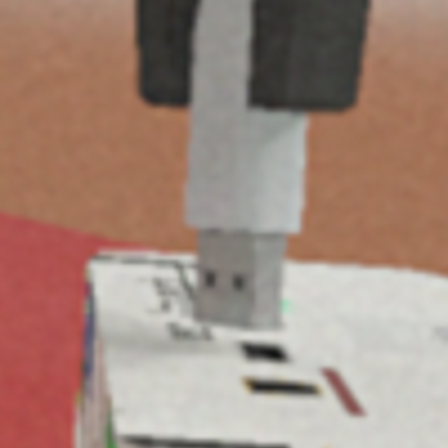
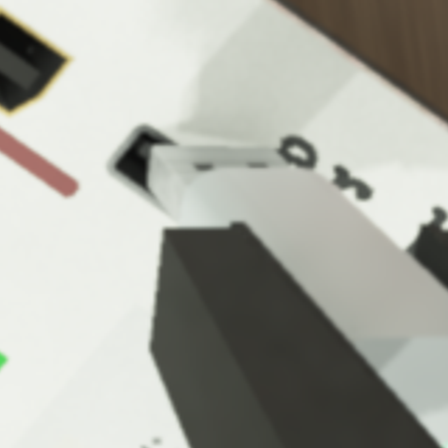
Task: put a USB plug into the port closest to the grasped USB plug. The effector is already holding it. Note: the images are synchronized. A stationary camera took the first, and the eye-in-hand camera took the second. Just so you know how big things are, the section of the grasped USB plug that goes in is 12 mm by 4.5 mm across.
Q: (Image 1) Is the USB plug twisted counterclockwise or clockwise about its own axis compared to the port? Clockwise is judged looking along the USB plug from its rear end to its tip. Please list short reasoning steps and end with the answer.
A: Across its tip, its midline runs from (221, 327) to (250, 328)
Matched to the port, that would run from (217, 326) to (254, 328)
So it's rolled about 34° counterclockwise
Final answer: counterclockwise
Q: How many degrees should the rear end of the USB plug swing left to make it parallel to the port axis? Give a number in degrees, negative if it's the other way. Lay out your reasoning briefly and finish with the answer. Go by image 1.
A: Tip at (236, 327)
20 mm back along its center line: (245, 164)
If it were straight, that would be at (248, 165)
The difference has a component of 3.4 px left
At about 8.21 px/mm, that's 3.4 / 8.21 = 0.4 mm
Its rear end leans asin(0.4 / 20) = 1° that way, so its tip points right
Final answer: -1
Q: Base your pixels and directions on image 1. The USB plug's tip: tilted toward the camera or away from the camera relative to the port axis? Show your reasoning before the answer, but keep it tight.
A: If it were straight, the USB plug would be seen about 80° from end-on
It's seen about 86° from end-on
Its rear end leans 86 - 80 = 6° away from the camera, so its tip points toward the camera
Final answer: toward
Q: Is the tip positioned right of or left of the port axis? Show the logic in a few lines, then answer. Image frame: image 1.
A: Tip at (236, 327), port at (264, 352)
Gap along the axis ≈ 2.7 mm
Pushed straight in, it lands at (234, 349)
Its miss has a component of 29.9 px left
Scale that way ≈ 8.2 px/mm
Offset = 29.9 / 8.2 = 3.6 mm
Final answer: left
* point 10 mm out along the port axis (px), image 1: (270, 271)
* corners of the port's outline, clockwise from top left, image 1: (238, 341), (279, 343), (290, 363), (248, 360)
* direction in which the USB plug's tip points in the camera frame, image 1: [-0.06, 1.00, -0.03]
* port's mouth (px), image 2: (176, 182)
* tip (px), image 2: (208, 166)
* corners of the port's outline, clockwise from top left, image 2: (142, 128), (241, 198), (209, 235), (110, 167)
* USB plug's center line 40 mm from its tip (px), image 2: (396, 375)
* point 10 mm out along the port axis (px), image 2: (201, 219)
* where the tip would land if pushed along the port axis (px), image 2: (201, 157)
